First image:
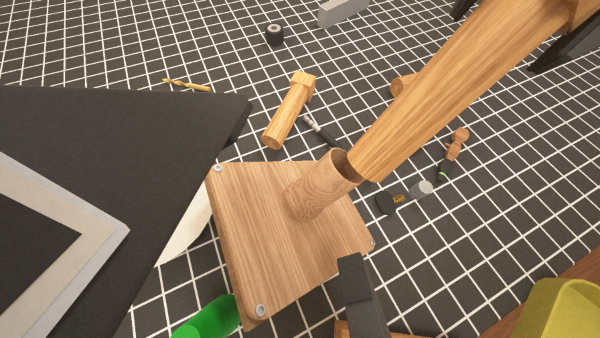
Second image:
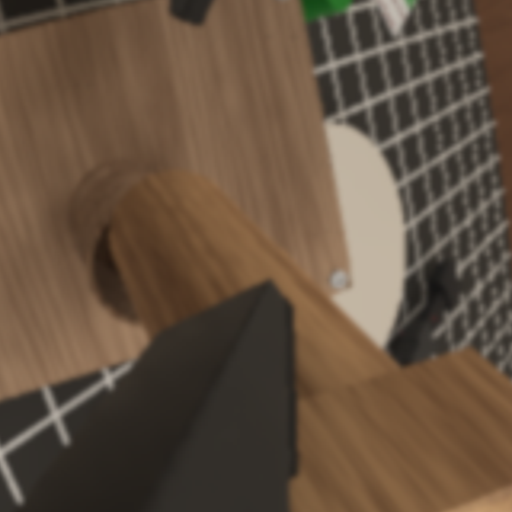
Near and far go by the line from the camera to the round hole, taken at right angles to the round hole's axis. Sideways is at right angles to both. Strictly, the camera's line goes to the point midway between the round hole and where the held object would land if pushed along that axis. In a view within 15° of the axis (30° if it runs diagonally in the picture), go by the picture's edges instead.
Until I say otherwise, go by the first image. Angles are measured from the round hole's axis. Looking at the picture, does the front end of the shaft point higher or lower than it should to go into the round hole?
lower

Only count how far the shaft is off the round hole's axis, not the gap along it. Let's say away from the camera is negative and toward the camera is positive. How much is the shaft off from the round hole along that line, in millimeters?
+6 mm

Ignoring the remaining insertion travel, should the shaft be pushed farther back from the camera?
Yes.

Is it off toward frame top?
No

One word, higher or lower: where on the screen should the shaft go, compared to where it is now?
higher
